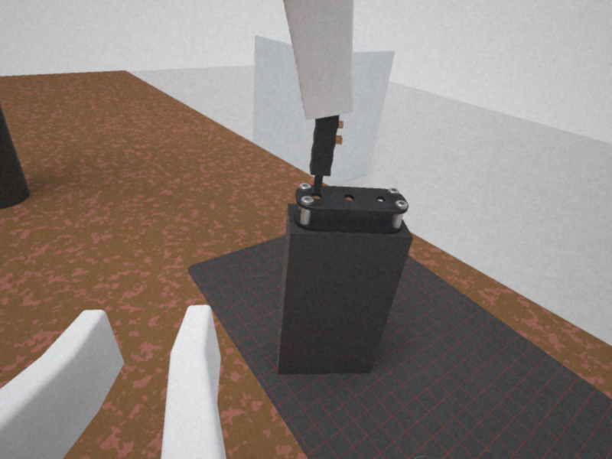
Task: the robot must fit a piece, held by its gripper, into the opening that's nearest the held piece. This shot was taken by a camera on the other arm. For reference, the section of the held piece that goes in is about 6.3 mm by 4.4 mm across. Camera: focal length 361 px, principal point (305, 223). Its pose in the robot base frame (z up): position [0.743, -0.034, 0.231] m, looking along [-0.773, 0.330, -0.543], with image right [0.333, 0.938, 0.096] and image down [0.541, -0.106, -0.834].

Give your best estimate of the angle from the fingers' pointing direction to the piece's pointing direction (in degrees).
14.8
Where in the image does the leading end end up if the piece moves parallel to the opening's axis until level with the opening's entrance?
(316, 194)
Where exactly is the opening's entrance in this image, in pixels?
(316, 195)
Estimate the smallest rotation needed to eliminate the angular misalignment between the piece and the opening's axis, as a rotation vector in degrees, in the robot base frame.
[1, 0, 0]
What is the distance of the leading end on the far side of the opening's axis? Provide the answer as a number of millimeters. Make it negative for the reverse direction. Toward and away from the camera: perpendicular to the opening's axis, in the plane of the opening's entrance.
2
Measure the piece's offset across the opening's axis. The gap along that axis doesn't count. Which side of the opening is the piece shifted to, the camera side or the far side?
The far side, 2 mm.
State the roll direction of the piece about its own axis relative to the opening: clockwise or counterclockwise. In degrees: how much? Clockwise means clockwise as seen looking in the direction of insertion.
Hard to tell from this view: probably between 17.0 degrees clockwise and 24.0 degrees counterclockwise. A closer look or another angle would help.
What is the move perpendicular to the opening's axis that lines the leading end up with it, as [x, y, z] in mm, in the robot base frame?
[1.8, -0.5, 0.0]
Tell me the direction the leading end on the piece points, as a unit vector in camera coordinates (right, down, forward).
[-0.11, 0.84, 0.54]
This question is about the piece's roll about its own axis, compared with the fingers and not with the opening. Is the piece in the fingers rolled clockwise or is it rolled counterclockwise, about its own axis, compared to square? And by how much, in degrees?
Can't tell exactly from this view: probably between 7.0 degrees clockwise and 34.0 degrees counterclockwise. I'd look again from closer, or from another side.
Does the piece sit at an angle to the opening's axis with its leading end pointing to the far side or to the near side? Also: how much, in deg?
0.5 degrees to the near side
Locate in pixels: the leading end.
(316, 192)
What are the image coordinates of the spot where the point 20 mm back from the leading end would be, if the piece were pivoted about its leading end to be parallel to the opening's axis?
(321, 158)
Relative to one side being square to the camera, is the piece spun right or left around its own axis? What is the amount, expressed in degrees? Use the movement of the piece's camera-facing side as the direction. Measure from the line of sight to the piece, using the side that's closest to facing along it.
Hard to tell from this view: probably between 14.0 degrees left and 27.0 degrees right. I'd look again from closer, or from another side.
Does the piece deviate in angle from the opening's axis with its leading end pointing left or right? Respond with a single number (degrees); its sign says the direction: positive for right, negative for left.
-0.6
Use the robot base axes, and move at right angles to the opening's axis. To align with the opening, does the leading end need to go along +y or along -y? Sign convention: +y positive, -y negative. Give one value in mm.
-1
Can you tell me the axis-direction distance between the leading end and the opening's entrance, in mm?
1
